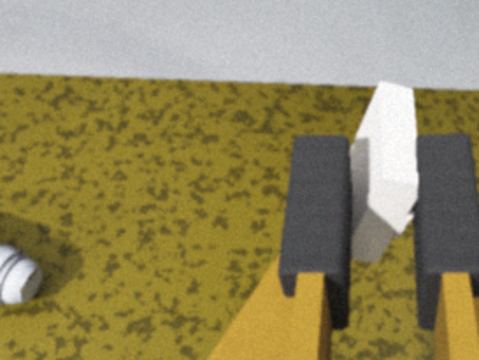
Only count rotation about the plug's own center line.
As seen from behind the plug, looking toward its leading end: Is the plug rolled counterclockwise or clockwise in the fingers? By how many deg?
Clockwise, 19 degrees
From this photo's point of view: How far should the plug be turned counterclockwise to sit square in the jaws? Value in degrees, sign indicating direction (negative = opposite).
19
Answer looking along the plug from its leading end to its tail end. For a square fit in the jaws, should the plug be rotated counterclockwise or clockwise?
Clockwise
